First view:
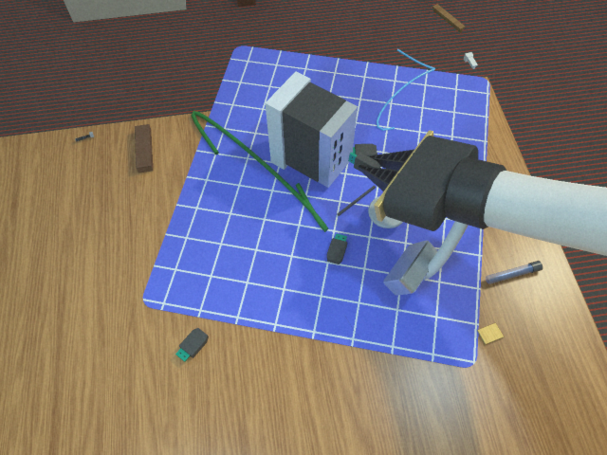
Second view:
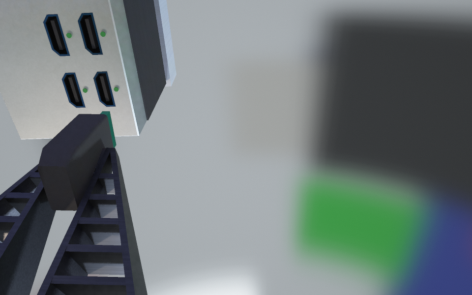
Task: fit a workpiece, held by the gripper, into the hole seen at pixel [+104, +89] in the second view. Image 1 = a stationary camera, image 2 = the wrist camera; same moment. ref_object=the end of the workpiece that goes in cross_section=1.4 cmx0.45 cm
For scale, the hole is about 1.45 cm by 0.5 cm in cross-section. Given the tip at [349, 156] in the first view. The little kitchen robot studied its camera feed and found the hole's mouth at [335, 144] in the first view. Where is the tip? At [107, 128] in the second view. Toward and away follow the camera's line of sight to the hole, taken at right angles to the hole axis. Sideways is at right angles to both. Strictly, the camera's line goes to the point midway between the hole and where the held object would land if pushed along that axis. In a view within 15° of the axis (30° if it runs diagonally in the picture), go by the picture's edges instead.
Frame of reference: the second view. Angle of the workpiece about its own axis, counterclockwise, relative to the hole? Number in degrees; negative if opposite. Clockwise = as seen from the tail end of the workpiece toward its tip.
-2
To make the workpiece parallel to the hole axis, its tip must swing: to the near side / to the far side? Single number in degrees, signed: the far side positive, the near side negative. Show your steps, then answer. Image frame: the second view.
Tip at [107, 128]
30 mm back along its center line: [71, 173]
If it were straight, that would be at [74, 176]
The difference has a component of 1.6 px to the near side
At about 2.59 px/mm, that's 1.6 / 2.59 = 0.6 mm
Its tail end leans asin(0.6 / 30) = 1° that way, so its tip points to the far side
Answer: -1
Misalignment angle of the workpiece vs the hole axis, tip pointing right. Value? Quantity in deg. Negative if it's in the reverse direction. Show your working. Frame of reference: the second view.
Tip at [107, 128]
30 mm back along its center line: [71, 173]
If it were straight, that would be at [74, 176]
The difference has a component of 4.8 px left
At about 3.59 px/mm, that's 4.8 / 3.59 = 1.3 mm
Its tail end leans asin(1.3 / 30) = 2° that way, so its tip points right
Answer: +2
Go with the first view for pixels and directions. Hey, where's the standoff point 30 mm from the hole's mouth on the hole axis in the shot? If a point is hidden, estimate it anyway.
[357, 156]
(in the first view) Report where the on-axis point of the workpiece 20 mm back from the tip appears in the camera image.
[364, 164]
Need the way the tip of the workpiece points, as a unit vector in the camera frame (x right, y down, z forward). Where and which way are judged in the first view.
[-0.83, -0.51, 0.25]
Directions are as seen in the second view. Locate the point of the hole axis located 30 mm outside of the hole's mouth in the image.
[75, 122]
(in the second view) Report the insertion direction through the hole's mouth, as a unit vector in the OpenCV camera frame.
[0.01, -0.53, 0.85]
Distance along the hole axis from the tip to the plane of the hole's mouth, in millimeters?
25.0 mm
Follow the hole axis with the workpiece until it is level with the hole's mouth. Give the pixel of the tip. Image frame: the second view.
[126, 100]
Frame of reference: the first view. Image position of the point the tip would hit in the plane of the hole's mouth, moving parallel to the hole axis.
[331, 146]
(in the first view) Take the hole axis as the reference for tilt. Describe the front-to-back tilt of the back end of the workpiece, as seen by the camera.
Leaning away from the camera
